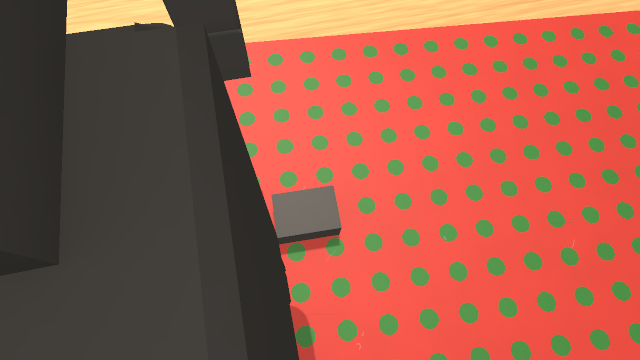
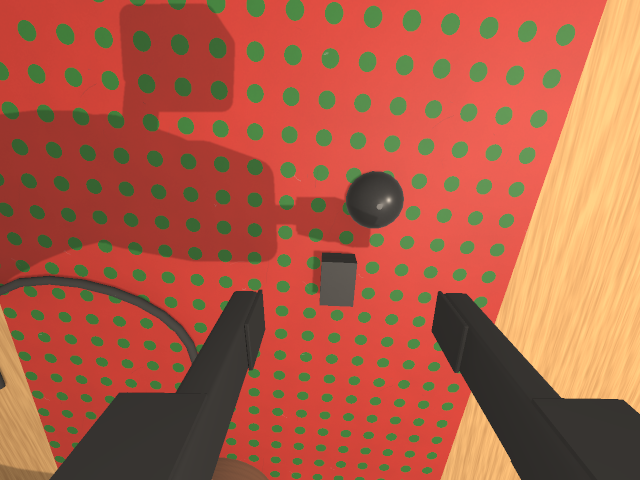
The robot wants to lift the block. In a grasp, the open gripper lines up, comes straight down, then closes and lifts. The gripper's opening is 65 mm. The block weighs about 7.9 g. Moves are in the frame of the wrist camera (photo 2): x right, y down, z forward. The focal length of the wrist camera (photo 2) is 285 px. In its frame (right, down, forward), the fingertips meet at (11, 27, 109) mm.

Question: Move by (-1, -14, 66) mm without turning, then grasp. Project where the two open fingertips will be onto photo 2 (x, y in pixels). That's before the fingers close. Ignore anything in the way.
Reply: (283, 260) and (389, 260)

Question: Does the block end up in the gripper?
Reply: Yes.

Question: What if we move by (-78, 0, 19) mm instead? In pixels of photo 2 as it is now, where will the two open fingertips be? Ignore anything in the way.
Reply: (97, 299) and (241, 301)

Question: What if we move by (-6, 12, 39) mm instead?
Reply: (267, 315) and (392, 316)

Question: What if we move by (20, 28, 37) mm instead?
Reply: (317, 347) and (445, 348)

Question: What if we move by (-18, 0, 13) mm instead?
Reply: (227, 302) and (379, 304)

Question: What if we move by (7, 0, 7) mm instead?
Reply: (285, 305) and (445, 306)

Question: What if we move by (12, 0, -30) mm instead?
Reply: (287, 336) and (522, 338)

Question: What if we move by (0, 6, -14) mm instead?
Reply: (255, 338) and (451, 340)
